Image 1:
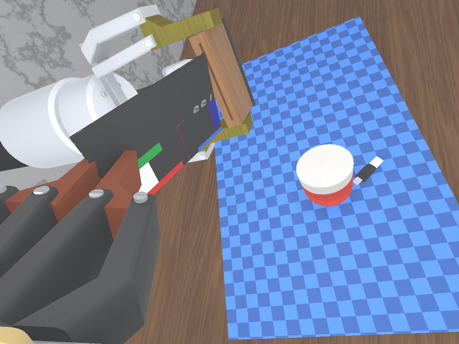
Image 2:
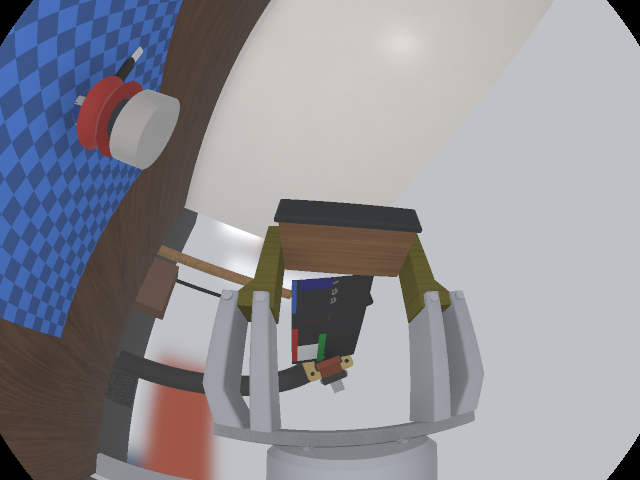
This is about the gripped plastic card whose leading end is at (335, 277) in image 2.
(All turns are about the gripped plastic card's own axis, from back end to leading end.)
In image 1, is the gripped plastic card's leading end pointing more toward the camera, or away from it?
Away

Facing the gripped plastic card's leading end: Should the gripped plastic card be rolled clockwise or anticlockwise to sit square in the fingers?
Anticlockwise
